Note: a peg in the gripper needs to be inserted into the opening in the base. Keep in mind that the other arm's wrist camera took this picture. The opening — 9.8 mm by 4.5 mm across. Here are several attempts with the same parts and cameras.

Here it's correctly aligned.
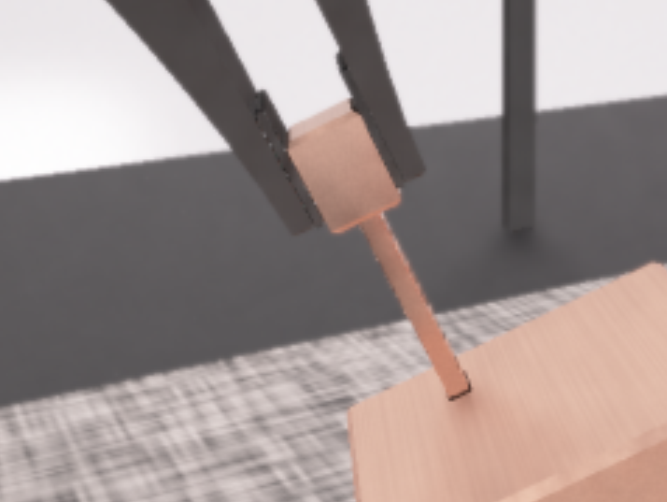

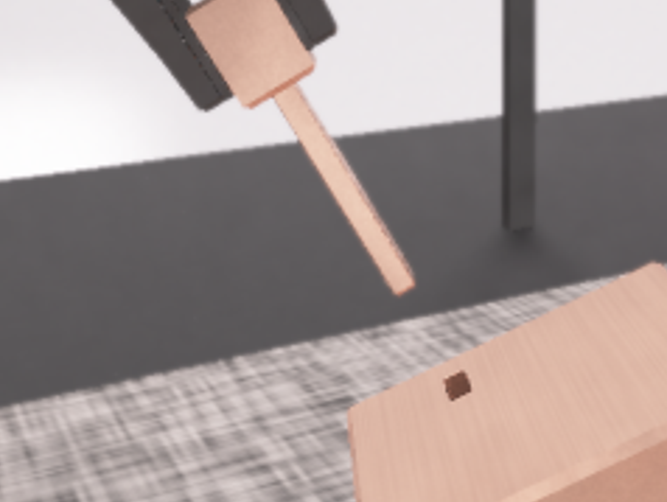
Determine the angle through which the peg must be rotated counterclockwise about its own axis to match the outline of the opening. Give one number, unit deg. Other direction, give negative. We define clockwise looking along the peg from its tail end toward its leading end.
0
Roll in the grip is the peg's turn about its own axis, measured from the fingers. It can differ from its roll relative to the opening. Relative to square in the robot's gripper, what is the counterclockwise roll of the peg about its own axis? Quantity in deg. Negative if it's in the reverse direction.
0
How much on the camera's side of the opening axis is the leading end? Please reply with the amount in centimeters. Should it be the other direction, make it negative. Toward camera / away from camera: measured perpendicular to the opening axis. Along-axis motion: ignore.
0.6
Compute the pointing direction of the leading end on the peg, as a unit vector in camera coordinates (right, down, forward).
[0.49, 0.80, 0.34]
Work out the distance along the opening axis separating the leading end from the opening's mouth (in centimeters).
2.5 cm

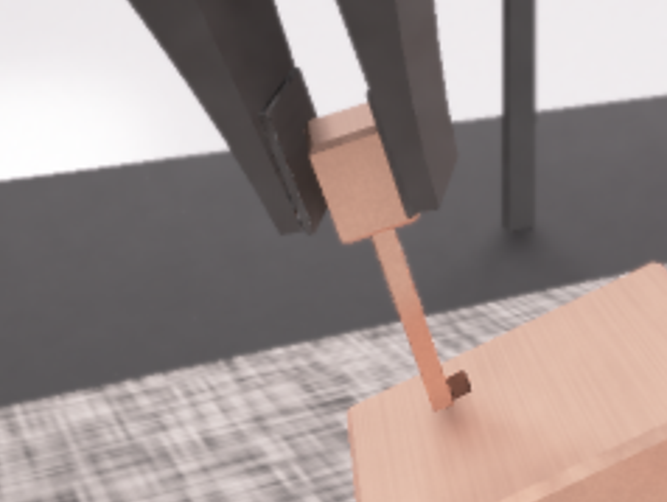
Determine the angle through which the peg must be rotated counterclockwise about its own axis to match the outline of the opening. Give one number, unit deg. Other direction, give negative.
0
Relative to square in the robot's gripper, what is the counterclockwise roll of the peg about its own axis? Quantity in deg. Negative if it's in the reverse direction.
20
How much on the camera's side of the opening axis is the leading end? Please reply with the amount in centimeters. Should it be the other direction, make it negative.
0.4
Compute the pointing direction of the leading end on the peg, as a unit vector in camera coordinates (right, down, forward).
[0.25, 0.78, 0.57]
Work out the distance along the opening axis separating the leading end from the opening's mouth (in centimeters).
0.1 cm

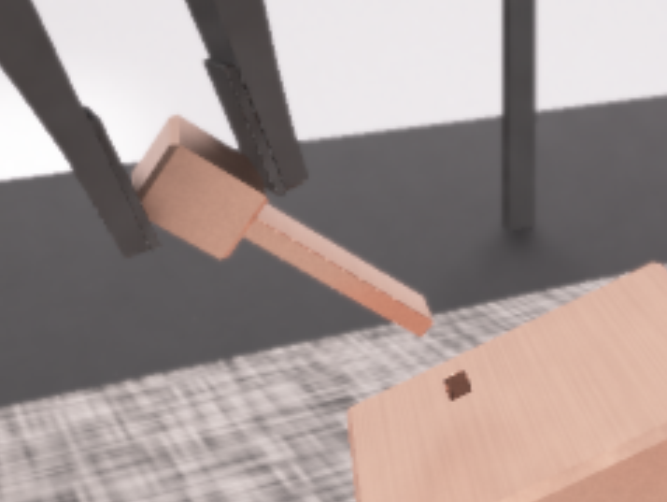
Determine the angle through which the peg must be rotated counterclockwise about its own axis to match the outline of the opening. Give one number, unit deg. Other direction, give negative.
1
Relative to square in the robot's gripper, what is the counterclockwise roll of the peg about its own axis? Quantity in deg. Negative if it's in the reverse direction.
-16
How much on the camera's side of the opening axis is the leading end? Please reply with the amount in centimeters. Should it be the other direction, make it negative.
0.0
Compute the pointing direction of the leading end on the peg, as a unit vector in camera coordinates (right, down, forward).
[0.74, 0.41, 0.53]
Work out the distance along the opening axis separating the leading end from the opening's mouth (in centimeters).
1.5 cm
